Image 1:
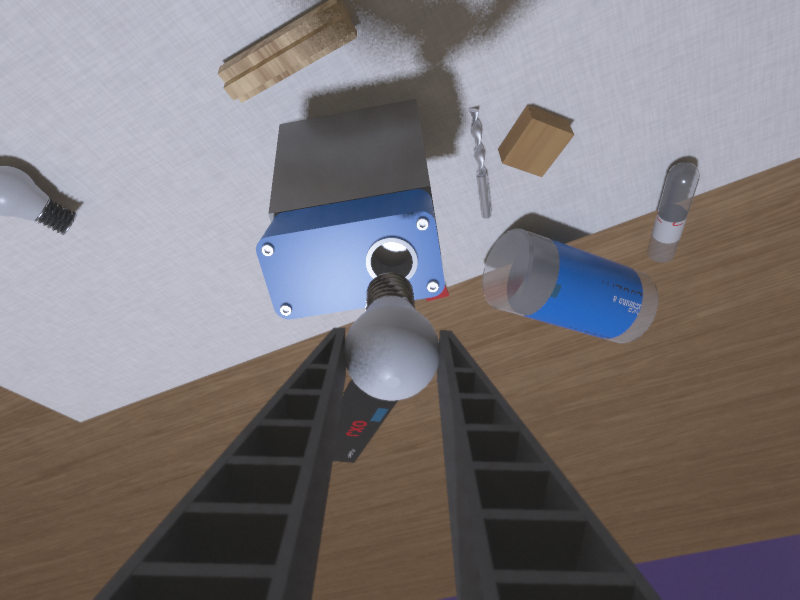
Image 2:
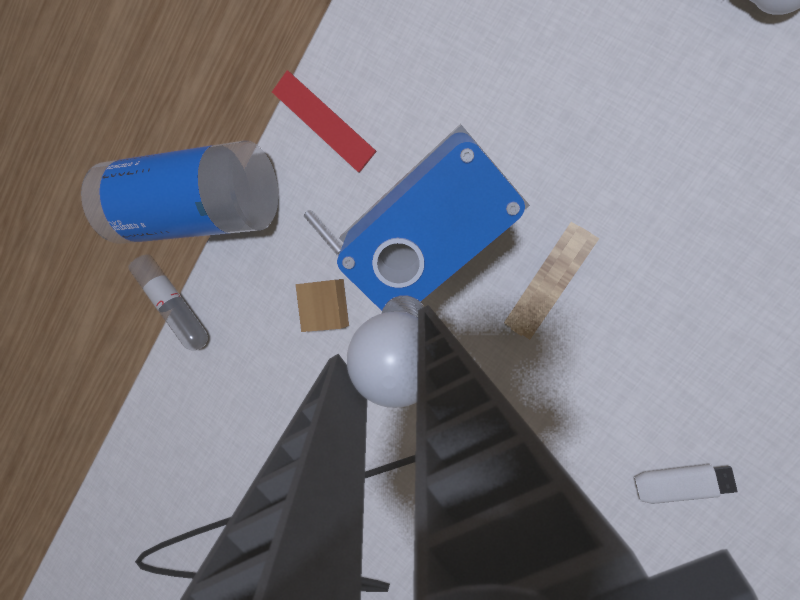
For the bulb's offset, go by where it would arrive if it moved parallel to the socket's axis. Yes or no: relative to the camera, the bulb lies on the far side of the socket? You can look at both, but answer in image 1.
No
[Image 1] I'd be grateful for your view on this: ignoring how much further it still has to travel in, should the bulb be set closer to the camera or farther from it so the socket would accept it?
farther
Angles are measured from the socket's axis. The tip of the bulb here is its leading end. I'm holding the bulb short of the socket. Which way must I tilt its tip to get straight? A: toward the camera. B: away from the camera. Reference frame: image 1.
B
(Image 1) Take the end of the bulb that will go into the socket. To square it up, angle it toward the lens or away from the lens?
Away from the lens
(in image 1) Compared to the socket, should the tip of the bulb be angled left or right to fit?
Right.
